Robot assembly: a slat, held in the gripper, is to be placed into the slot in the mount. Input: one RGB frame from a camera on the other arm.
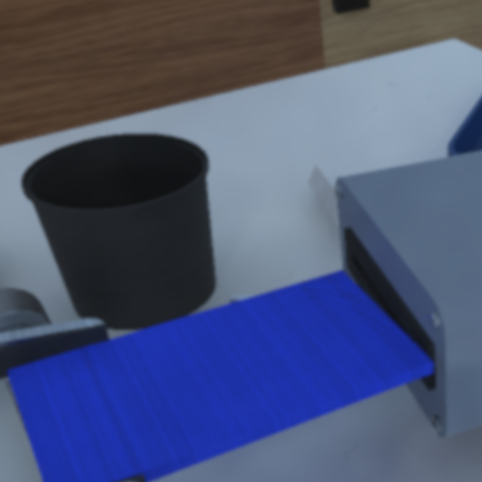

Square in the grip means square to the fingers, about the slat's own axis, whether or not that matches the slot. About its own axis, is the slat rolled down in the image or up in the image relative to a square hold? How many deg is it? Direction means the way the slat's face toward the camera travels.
up, 4 degrees
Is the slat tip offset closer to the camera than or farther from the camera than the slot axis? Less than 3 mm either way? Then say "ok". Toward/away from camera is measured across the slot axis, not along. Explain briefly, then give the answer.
Leading end at (385, 317), slot at (383, 303)
Gap along the axis ≈ 3.3 mm
Pushed straight in, it lands at (395, 314)
Its miss has a component of 9.0 px closer to the camera
Scale that way ≈ 0.89 px/mm
Offset = 9.0 / 0.89 = 10.1 mm
Answer: closer
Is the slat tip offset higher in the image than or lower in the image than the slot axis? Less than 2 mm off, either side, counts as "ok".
lower
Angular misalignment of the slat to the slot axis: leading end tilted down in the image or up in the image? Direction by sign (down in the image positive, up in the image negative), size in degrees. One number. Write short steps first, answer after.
Leading end at (385, 317)
50 mm back along its center line: (216, 374)
If it were straight, that would be at (210, 363)
The difference has a component of 12.0 px down in the image
At about 3.69 px/mm, that's 12.0 / 3.69 = 3.3 mm
Its back end leans asin(3.3 / 50) = 4° that way, so its leading end points up in the image
Answer: -4
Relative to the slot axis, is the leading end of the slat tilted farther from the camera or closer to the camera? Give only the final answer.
farther
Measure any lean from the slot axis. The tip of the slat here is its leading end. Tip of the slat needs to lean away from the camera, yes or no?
No
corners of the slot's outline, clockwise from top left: (350, 251), (420, 351), (420, 363), (351, 262)
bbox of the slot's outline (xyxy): [350, 251, 420, 363]
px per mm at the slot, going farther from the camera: 0.9
